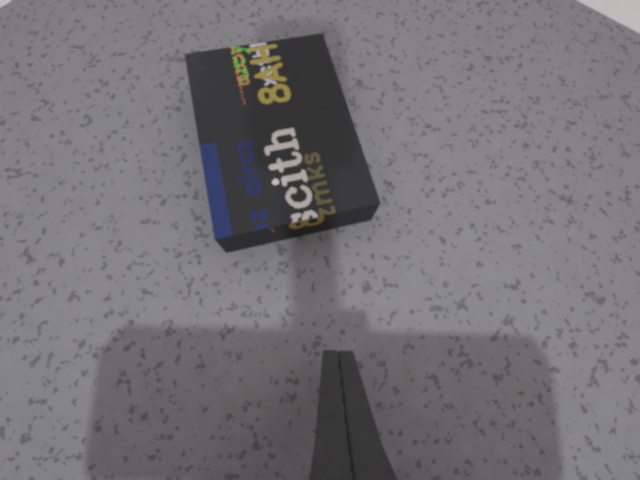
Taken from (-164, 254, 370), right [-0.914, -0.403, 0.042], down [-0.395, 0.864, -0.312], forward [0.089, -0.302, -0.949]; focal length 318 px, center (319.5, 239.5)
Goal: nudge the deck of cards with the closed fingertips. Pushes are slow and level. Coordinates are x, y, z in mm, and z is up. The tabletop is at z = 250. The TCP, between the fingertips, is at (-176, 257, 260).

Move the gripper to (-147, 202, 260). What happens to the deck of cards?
It slides, and turns counterclockwise by about 5° (seen from above).

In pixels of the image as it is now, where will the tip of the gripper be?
(322, 194)

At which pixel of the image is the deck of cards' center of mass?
(277, 136)

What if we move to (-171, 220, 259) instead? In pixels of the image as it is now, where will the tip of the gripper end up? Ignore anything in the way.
(363, 262)
